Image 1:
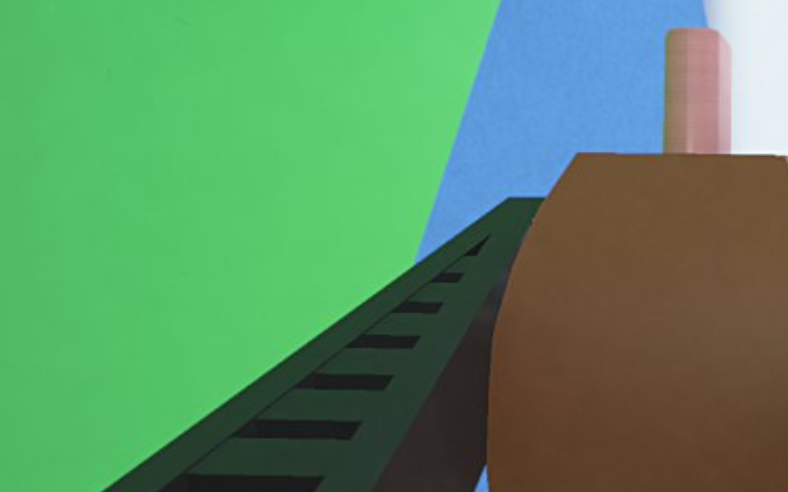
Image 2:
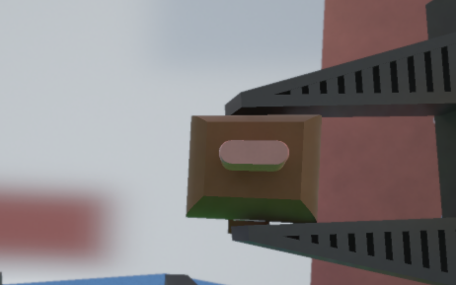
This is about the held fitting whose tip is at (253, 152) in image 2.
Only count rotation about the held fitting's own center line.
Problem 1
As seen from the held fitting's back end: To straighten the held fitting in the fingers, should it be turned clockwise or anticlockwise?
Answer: Clockwise
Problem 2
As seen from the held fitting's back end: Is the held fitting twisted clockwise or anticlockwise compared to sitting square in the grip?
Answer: Anticlockwise
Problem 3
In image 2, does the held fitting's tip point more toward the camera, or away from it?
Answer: Toward
